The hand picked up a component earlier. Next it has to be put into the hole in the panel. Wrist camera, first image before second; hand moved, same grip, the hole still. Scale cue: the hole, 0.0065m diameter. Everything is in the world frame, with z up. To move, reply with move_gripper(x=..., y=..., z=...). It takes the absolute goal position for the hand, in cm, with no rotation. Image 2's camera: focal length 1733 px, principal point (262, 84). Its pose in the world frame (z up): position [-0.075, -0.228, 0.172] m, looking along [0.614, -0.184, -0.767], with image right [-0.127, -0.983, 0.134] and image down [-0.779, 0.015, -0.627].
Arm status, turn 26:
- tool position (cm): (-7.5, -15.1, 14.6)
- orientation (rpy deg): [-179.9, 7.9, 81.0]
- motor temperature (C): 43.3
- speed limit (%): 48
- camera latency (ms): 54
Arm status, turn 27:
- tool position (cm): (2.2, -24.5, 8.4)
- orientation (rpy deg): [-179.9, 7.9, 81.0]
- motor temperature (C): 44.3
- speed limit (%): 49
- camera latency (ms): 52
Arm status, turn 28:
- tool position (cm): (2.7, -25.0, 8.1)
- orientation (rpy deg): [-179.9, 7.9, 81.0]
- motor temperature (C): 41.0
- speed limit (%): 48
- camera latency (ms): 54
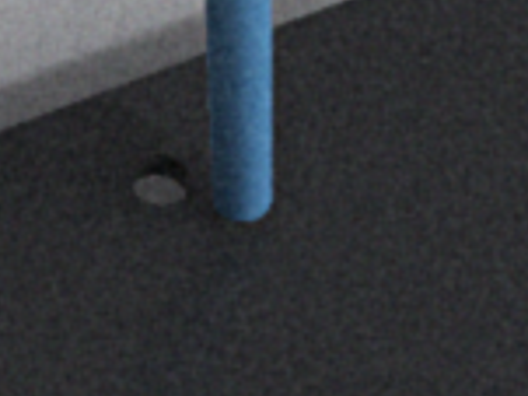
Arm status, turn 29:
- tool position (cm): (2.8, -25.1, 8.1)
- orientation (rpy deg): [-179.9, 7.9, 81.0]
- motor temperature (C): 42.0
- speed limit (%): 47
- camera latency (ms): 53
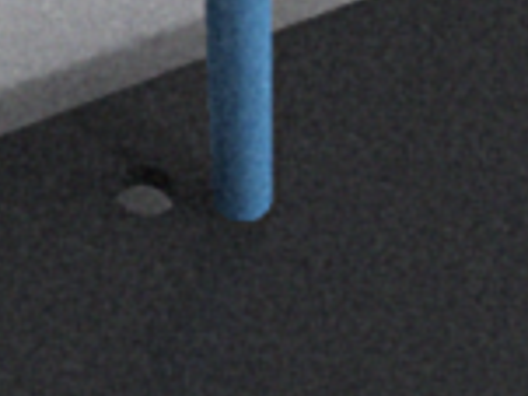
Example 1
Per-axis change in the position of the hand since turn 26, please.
(10.3, -10.0, -6.5)
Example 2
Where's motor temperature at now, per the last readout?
42.0 C
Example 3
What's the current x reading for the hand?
2.8 cm
